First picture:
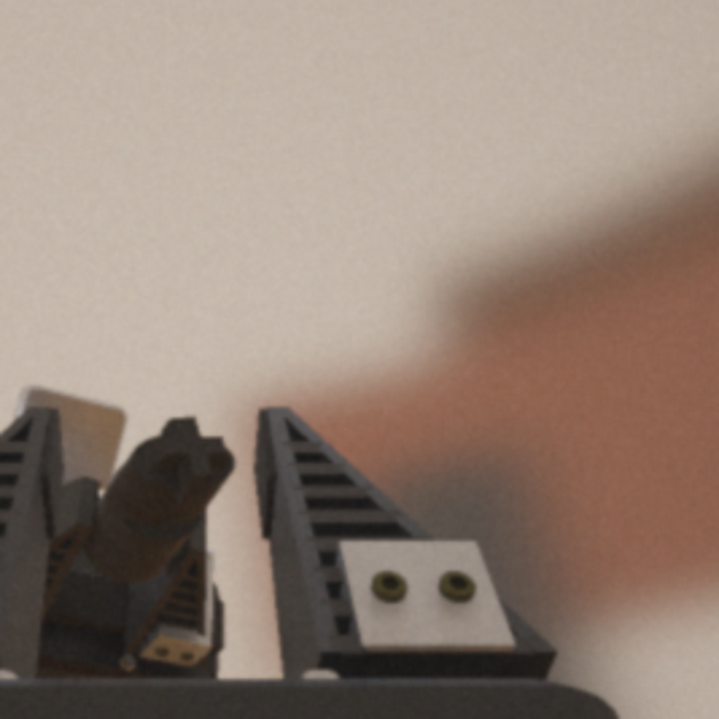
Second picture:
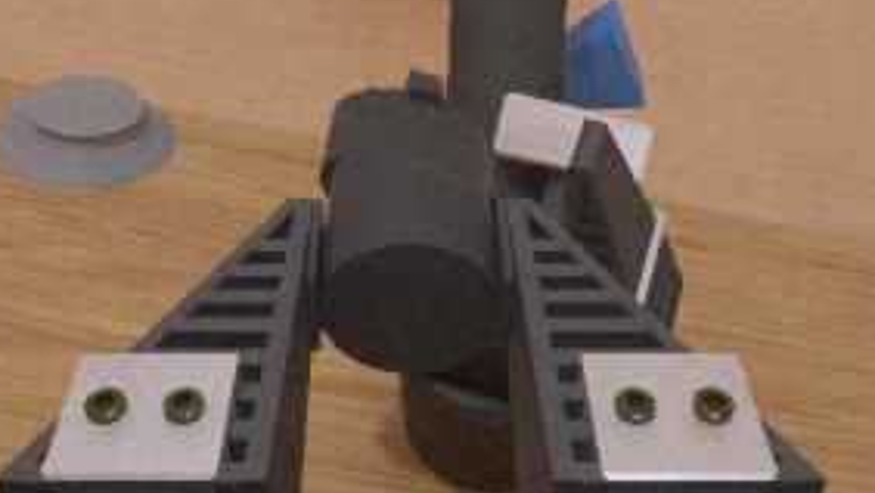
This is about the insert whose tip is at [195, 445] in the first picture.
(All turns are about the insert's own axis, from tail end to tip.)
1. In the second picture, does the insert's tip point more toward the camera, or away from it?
Away

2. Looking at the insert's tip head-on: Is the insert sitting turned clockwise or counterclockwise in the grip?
Counterclockwise

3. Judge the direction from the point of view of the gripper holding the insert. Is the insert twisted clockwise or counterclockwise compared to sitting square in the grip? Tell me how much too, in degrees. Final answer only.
Clockwise, 17.2°
